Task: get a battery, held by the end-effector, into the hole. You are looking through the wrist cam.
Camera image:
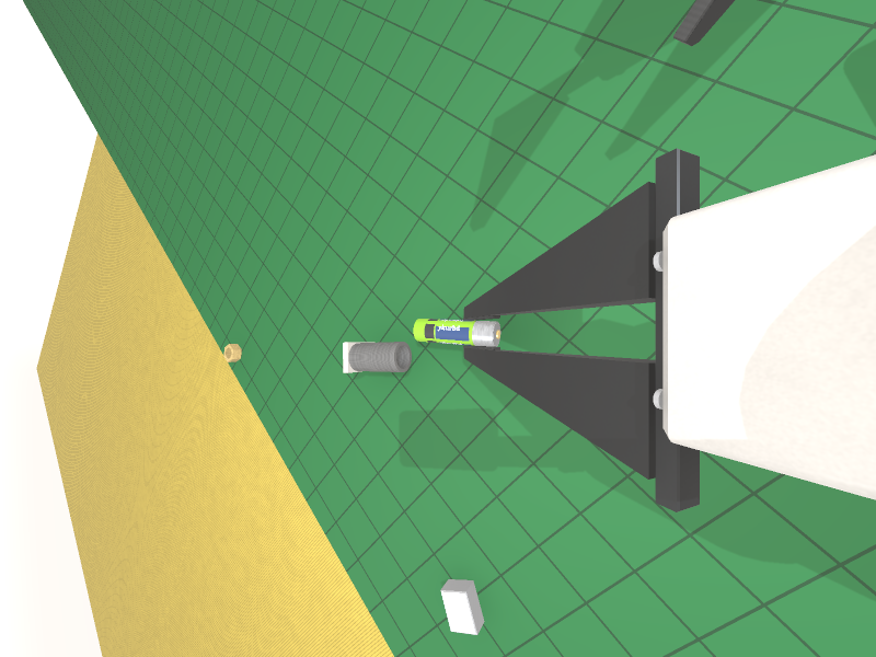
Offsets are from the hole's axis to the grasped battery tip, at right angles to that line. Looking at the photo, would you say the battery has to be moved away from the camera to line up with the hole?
No
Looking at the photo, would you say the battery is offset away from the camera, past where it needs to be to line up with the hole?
Yes
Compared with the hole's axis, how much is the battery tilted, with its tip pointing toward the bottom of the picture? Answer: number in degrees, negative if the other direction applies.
-5
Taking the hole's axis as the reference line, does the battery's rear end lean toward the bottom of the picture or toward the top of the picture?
Down
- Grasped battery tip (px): (419, 329)
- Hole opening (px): (403, 356)
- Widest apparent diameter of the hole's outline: 24 px
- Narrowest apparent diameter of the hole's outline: 13 px
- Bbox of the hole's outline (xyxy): [396, 345, 409, 368]
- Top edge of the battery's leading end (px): (419, 318)
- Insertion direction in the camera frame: [-0.86, 0.04, 0.51]
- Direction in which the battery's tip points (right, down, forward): [-0.86, -0.06, 0.50]
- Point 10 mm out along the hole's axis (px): (416, 356)
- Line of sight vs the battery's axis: 59°
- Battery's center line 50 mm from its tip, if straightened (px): (496, 325)
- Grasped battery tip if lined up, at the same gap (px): (416, 356)
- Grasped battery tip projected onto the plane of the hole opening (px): (405, 330)
